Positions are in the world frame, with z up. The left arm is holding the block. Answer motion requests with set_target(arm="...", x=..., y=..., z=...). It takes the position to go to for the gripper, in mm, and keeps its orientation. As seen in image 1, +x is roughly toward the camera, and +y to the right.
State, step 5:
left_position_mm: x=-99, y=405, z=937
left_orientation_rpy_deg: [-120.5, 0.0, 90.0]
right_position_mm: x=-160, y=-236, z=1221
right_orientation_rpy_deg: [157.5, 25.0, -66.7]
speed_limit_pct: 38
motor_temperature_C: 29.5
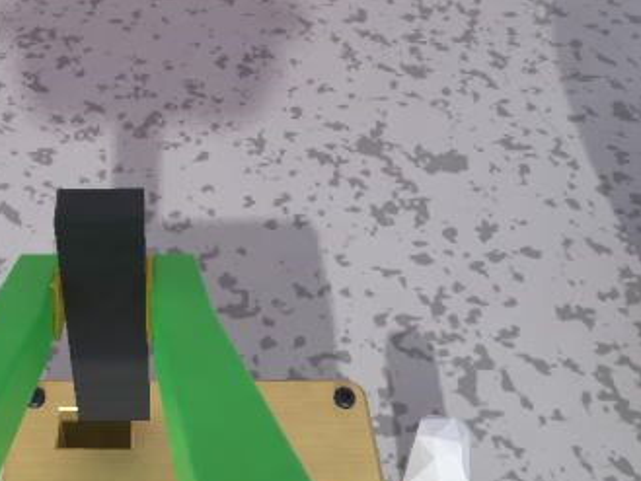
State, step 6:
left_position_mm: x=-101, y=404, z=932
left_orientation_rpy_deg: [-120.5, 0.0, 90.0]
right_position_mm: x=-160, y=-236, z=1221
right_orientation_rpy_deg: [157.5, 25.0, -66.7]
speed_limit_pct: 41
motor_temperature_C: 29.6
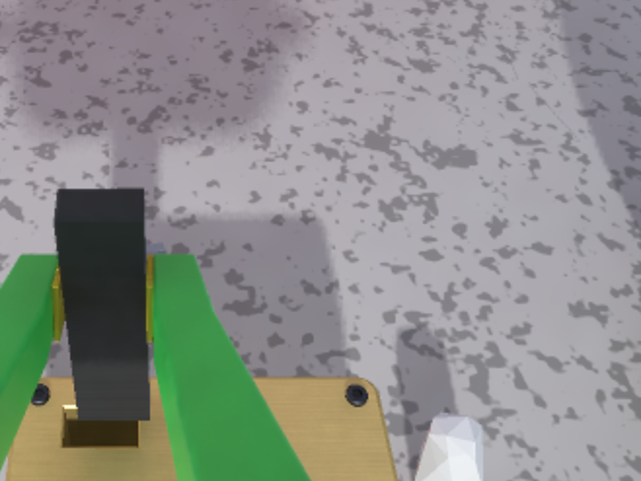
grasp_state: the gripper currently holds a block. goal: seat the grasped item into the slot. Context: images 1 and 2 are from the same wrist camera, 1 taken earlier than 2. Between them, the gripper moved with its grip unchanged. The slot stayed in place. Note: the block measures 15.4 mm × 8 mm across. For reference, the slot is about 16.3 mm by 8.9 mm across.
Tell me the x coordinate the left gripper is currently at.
-101 mm

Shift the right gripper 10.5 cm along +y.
set_target(arm="right", x=-160, y=-131, z=1221)
